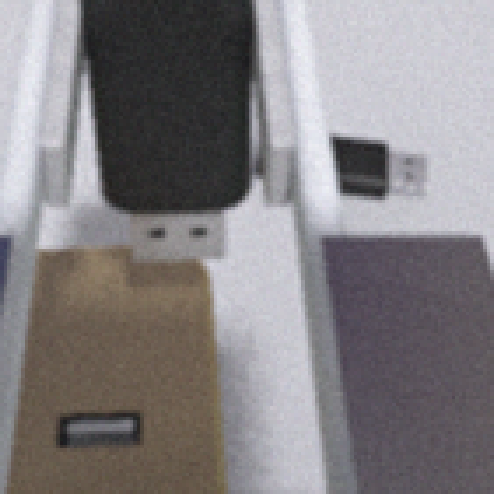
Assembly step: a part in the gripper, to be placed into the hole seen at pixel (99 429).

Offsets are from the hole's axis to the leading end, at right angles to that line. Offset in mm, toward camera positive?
-4 mm
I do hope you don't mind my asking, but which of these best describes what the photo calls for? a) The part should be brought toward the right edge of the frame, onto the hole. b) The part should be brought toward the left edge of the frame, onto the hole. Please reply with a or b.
b
